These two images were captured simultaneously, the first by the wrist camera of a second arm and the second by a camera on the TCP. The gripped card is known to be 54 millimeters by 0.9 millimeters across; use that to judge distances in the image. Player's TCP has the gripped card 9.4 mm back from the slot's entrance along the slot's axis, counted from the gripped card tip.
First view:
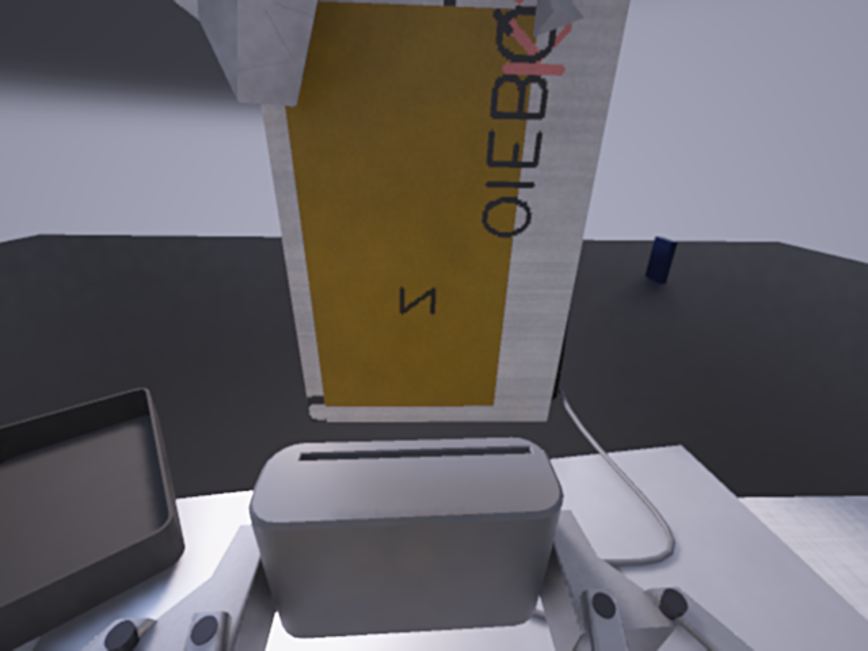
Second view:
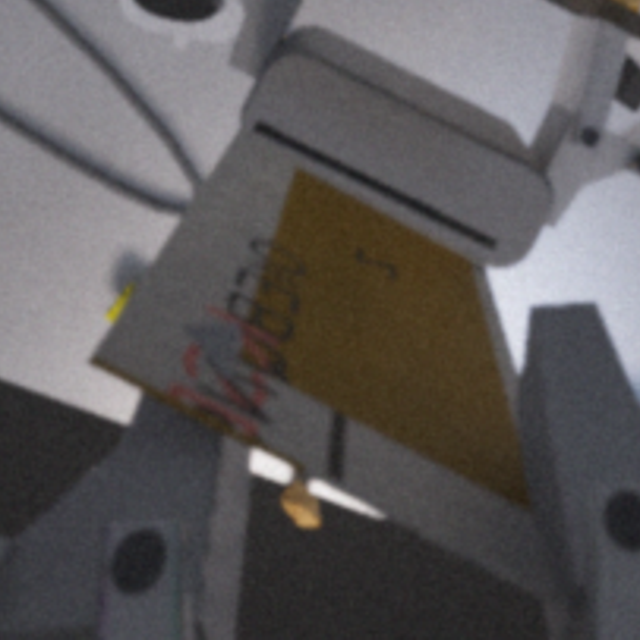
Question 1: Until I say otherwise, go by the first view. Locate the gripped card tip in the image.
(430, 420)
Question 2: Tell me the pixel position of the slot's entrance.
(418, 453)
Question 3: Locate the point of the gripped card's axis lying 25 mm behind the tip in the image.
(432, 323)
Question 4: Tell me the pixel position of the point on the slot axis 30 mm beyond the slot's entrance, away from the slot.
(418, 343)
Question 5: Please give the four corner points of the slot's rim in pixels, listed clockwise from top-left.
(302, 453), (528, 446), (531, 452), (300, 460)
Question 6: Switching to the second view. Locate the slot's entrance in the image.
(376, 185)
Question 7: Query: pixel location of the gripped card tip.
(361, 196)
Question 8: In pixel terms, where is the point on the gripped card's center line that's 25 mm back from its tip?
(359, 245)
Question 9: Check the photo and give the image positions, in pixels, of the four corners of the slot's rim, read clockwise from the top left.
(258, 119), (496, 239), (491, 248), (253, 129)
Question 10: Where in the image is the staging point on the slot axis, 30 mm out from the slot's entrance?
(375, 240)
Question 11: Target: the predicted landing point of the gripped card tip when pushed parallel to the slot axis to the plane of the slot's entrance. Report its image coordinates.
(362, 181)
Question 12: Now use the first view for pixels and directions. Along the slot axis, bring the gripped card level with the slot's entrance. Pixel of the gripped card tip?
(429, 451)
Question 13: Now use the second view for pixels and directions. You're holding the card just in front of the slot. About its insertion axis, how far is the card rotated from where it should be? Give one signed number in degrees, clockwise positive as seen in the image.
+2°
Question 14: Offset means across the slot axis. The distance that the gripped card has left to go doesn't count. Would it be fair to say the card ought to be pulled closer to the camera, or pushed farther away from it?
pushed
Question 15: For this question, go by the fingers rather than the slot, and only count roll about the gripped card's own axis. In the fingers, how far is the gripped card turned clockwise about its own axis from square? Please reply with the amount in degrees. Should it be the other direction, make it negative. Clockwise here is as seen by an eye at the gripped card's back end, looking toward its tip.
31
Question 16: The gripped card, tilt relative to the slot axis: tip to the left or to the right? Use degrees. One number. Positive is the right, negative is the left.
0
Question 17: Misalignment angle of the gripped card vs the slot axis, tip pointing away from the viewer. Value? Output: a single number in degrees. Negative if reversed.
0
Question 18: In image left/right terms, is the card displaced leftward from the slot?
Yes
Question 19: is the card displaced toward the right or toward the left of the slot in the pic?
toward the left
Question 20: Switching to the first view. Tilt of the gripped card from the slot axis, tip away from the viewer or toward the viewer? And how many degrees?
0 deg
